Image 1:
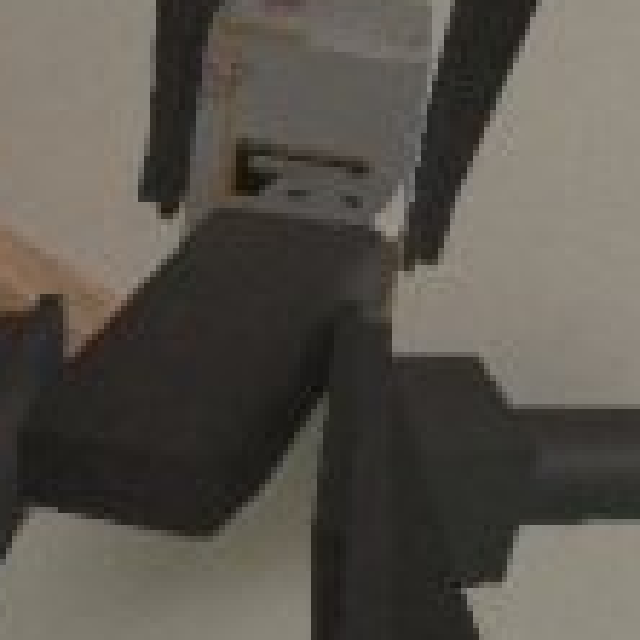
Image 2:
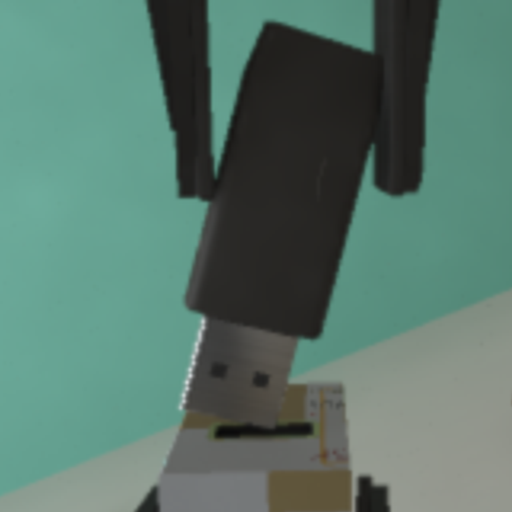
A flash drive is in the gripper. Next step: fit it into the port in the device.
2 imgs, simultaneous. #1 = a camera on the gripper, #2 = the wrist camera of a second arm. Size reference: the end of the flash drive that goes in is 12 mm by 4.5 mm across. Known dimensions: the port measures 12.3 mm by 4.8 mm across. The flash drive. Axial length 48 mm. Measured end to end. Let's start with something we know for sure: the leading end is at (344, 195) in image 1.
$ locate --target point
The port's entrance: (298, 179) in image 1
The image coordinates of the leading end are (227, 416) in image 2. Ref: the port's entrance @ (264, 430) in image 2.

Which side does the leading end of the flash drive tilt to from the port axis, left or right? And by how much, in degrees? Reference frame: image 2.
left, 16°
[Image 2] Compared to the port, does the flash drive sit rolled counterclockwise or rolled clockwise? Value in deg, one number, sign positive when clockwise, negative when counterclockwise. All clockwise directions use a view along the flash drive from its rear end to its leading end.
-8
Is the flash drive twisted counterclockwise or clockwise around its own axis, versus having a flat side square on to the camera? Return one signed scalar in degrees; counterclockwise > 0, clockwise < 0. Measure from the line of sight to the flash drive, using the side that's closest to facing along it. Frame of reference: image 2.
6
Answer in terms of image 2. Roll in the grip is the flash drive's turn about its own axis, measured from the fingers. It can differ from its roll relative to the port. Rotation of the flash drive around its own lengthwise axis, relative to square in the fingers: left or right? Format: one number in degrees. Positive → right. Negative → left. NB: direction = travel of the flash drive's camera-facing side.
1
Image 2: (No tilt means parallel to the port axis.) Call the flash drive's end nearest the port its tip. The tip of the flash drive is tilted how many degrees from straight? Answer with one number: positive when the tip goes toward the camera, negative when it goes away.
+8°
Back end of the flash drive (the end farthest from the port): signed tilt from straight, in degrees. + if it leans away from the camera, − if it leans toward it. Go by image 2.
8°
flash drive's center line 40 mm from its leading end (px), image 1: (165, 420)
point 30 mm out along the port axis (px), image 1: (271, 300)
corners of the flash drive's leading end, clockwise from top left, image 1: (284, 165), (405, 181), (405, 224), (285, 208)
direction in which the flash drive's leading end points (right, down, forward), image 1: [0.30, -0.30, 0.91]
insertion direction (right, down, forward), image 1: [0.02, -0.20, 0.98]
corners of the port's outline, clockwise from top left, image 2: (217, 425), (313, 422), (313, 436), (212, 438)
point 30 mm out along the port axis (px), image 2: (258, 192)
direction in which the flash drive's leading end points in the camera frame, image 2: [-0.25, 0.97, 0.02]
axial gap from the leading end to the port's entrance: 2 mm
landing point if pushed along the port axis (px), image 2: (227, 431)
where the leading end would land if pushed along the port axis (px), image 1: (345, 188)
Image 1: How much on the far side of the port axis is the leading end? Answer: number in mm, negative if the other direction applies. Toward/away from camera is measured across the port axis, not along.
0
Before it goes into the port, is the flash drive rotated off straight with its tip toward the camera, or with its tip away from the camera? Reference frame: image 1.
It's rotated with its tip toward the camera.
